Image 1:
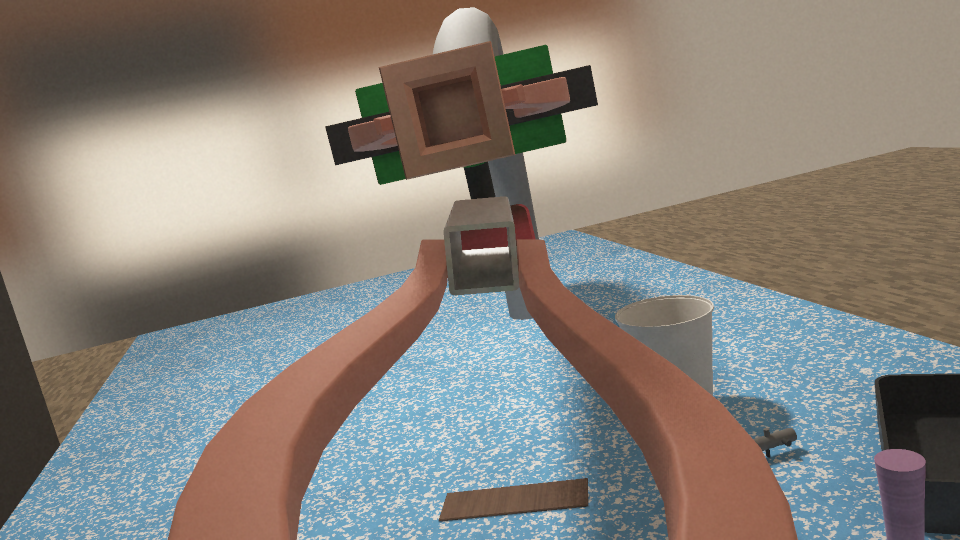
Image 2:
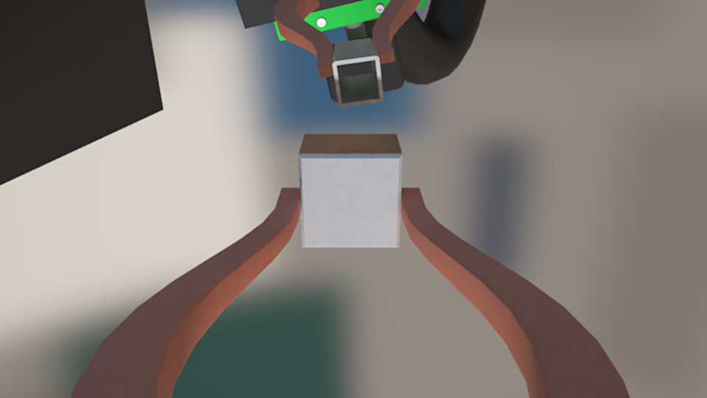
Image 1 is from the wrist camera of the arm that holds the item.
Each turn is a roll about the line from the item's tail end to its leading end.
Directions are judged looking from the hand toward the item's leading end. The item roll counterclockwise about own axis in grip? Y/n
Yes
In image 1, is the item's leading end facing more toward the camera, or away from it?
Away
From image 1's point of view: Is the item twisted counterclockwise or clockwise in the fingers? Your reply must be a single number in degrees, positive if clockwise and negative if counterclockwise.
-5
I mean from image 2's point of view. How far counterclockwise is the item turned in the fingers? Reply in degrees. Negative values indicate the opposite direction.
-5
